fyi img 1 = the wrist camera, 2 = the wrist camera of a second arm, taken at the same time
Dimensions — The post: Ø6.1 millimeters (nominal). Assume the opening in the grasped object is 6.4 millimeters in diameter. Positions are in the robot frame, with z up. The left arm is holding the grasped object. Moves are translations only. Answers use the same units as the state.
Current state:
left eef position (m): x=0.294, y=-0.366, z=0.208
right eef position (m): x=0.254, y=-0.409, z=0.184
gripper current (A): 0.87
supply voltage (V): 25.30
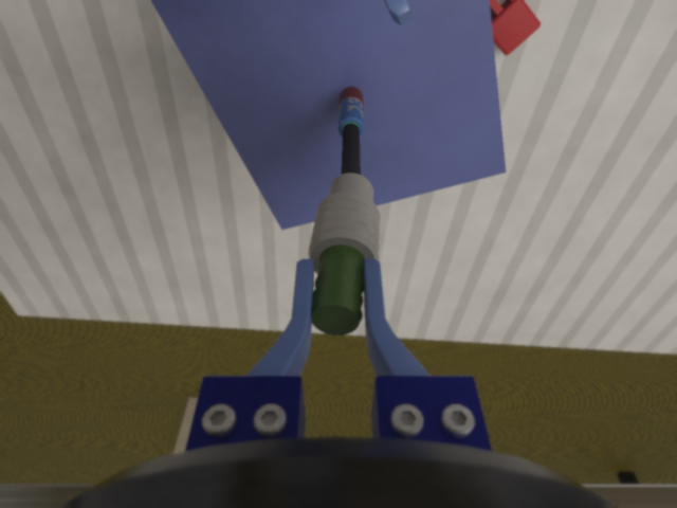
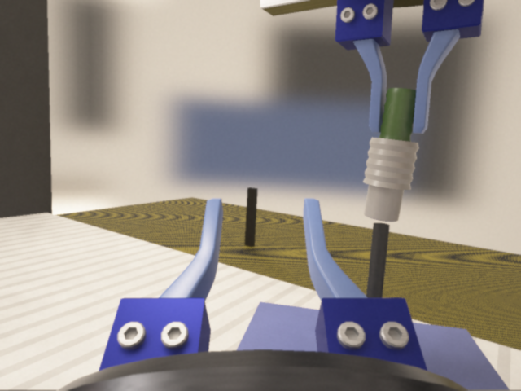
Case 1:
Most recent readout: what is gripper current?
0.87 A
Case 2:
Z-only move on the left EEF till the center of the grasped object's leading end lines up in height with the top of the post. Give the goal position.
x=0.294, y=-0.366, z=0.205
